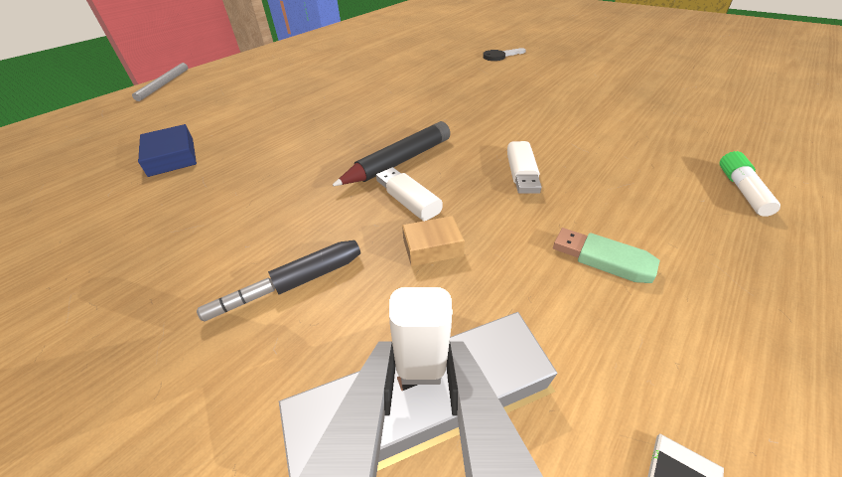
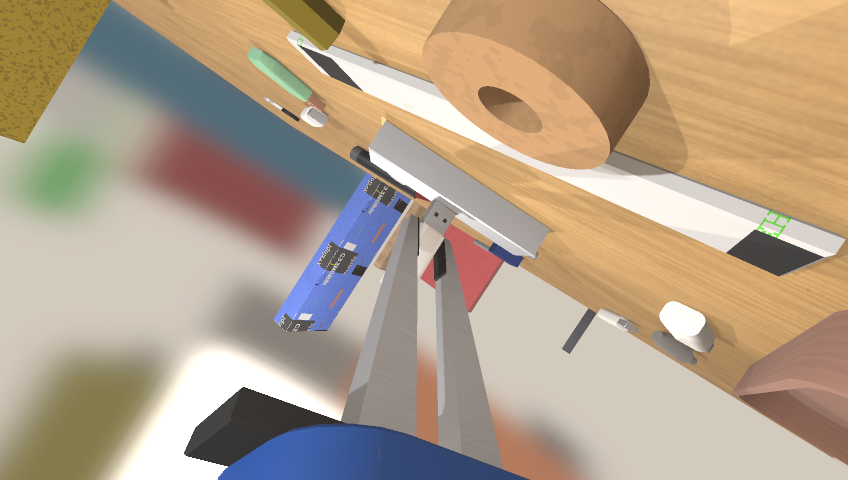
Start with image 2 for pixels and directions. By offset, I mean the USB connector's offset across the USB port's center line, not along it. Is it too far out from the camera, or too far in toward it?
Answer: Too far in toward the camera, 0.8 mm.
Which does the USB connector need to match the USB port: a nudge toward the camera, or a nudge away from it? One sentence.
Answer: It needs a nudge away from the camera.
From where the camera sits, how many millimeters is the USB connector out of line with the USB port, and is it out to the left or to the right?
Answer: 0.9 mm, to the left
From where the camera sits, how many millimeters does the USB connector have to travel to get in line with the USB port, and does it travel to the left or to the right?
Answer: 0.9 mm, to the right
